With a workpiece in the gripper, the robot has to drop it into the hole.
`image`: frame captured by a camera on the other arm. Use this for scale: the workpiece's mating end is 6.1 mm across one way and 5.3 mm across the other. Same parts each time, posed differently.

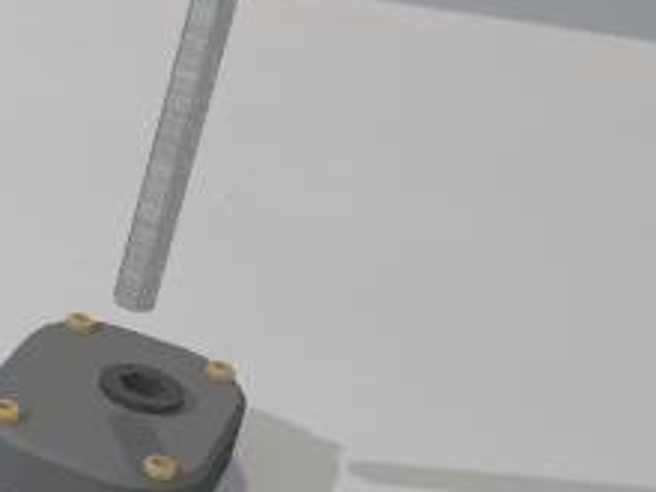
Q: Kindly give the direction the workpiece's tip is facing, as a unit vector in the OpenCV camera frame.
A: [-0.18, 0.90, 0.39]

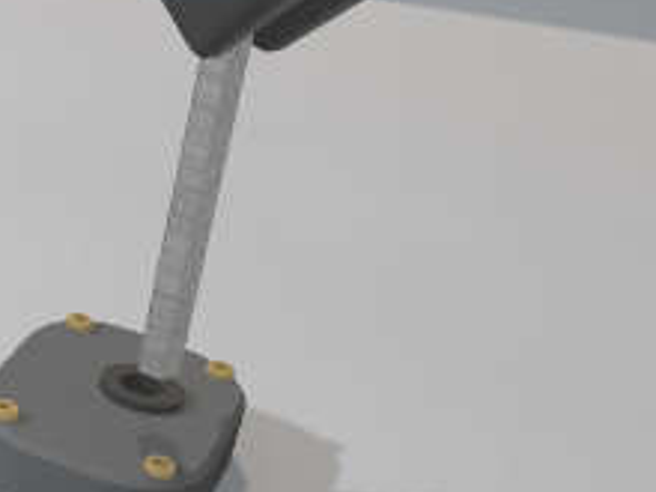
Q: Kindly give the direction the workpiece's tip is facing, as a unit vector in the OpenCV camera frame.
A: [-0.10, 0.86, 0.49]

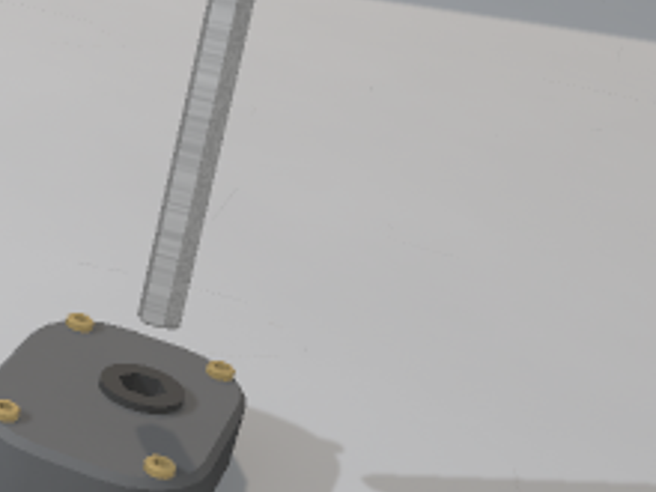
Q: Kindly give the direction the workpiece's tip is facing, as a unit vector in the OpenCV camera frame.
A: [-0.18, 0.96, 0.20]

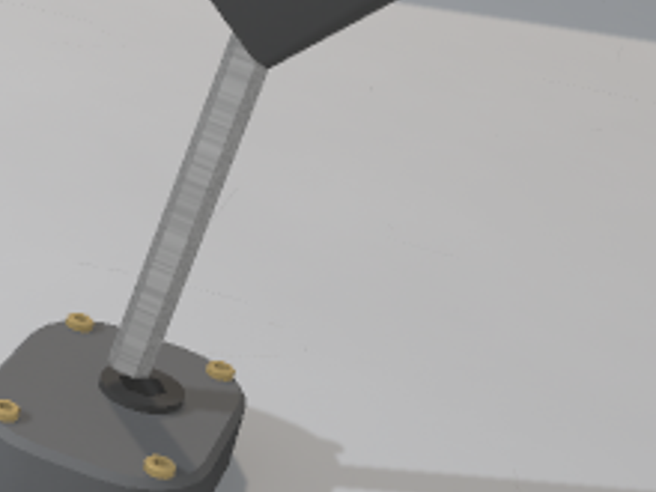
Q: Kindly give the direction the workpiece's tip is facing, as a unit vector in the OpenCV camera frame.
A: [-0.29, 0.90, 0.33]

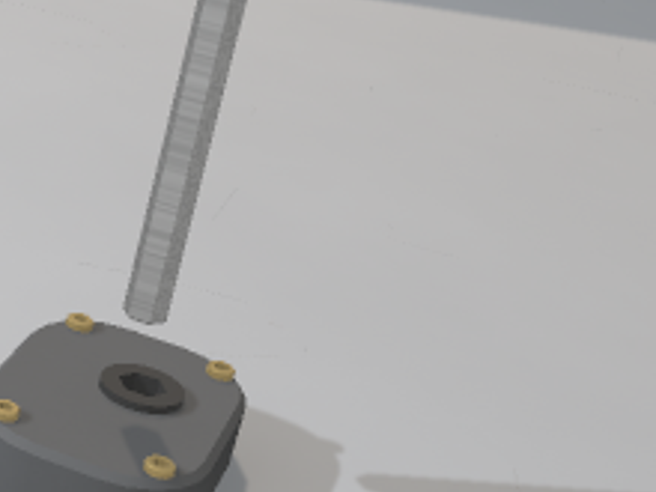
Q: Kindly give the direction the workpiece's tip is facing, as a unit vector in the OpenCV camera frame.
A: [-0.18, 0.93, 0.32]

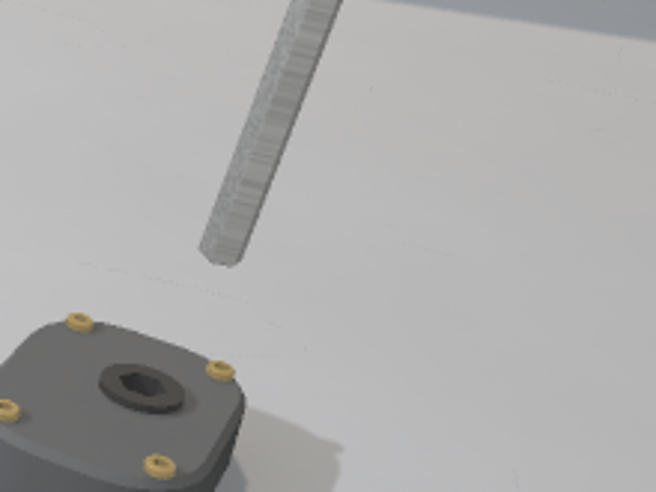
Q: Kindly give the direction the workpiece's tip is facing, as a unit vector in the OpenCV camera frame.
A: [-0.22, 0.84, 0.50]
